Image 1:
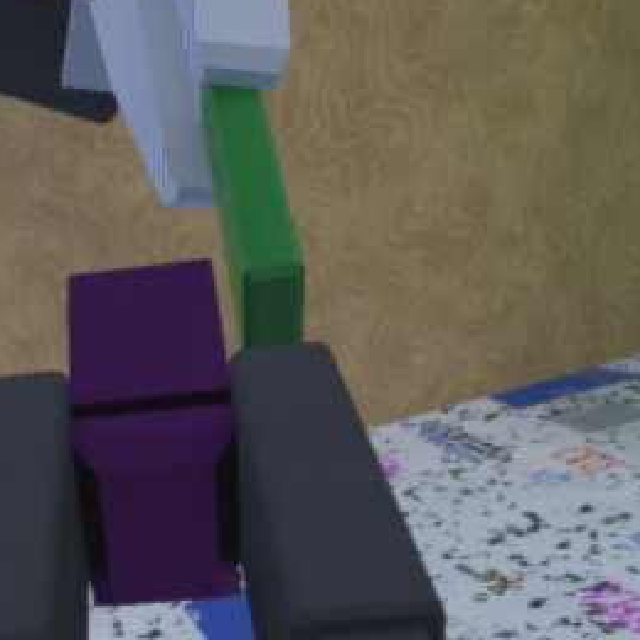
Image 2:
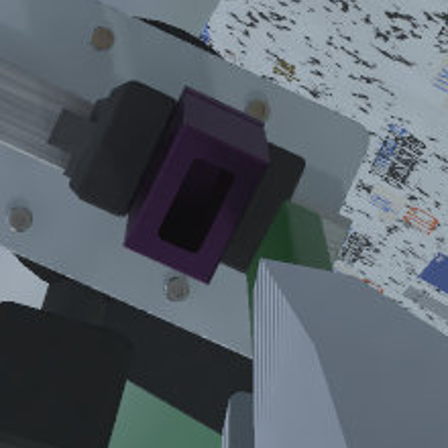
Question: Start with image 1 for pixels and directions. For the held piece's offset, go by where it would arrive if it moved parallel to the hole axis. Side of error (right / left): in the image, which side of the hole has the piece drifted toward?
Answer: Right
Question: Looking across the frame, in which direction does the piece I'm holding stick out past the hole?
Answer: To the right.
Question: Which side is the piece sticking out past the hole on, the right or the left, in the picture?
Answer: right
